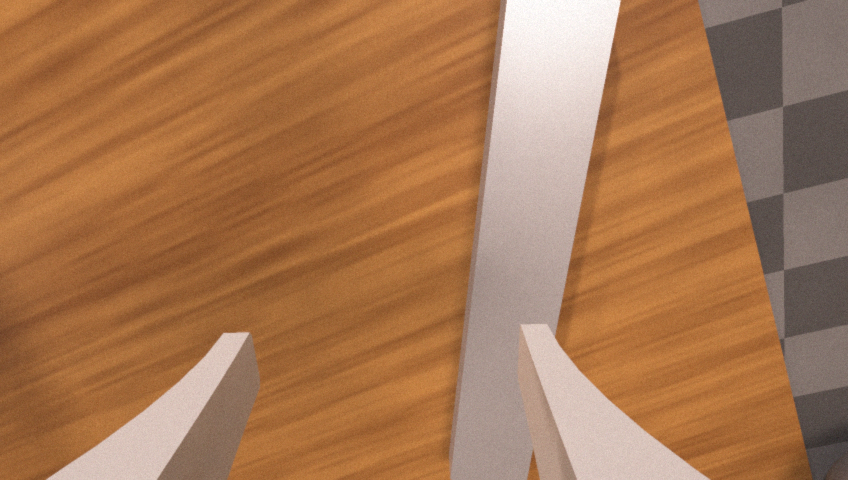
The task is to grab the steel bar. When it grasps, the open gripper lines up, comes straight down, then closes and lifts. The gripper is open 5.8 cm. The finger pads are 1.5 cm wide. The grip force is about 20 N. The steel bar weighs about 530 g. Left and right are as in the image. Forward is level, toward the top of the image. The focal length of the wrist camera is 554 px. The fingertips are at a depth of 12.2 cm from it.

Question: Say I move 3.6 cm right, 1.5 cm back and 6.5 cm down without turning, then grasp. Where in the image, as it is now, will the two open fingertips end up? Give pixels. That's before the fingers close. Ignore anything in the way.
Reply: (420, 278) and (591, 272)

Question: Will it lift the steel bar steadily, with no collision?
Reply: Yes
